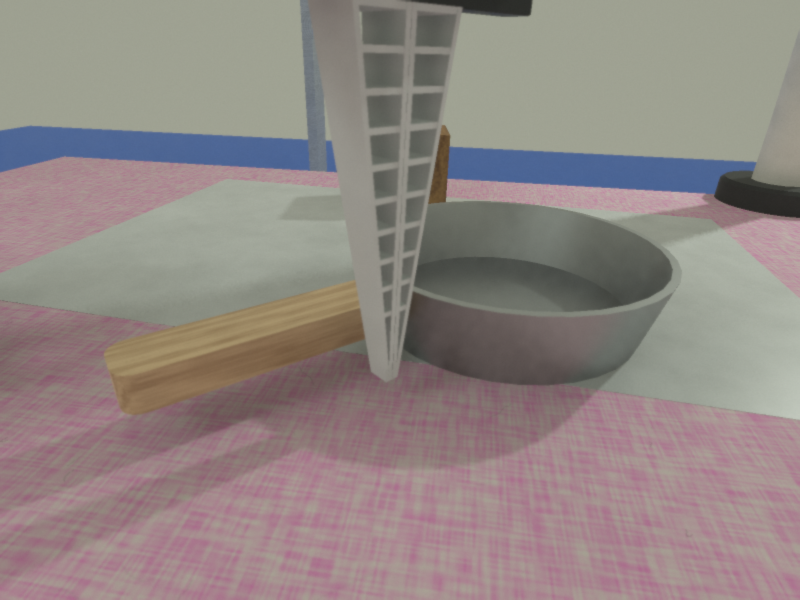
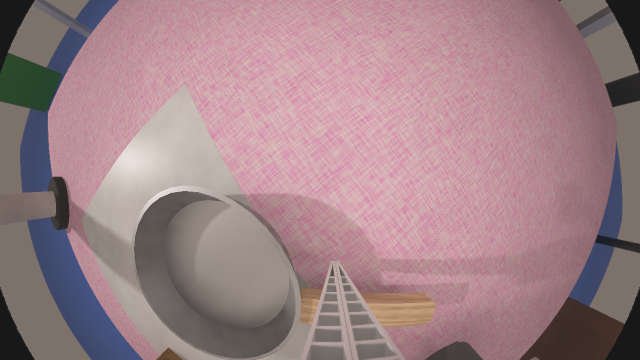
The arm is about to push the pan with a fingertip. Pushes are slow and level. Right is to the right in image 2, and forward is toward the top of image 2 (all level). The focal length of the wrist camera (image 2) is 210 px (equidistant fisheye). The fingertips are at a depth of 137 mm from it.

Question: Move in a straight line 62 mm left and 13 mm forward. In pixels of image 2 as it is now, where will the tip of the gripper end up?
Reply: [246, 246]

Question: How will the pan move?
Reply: It slides, and turns counterclockwise by about 20° (seen from above).
